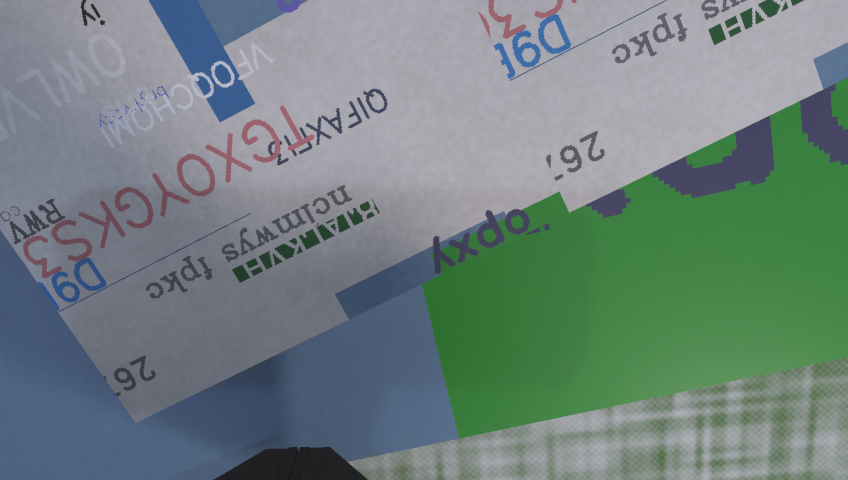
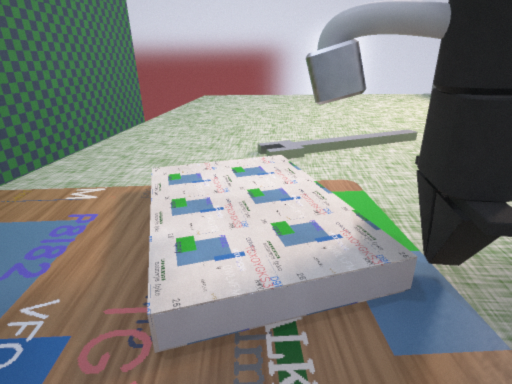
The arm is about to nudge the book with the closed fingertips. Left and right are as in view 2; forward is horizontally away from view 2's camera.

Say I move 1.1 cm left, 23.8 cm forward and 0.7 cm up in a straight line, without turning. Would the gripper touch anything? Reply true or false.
false
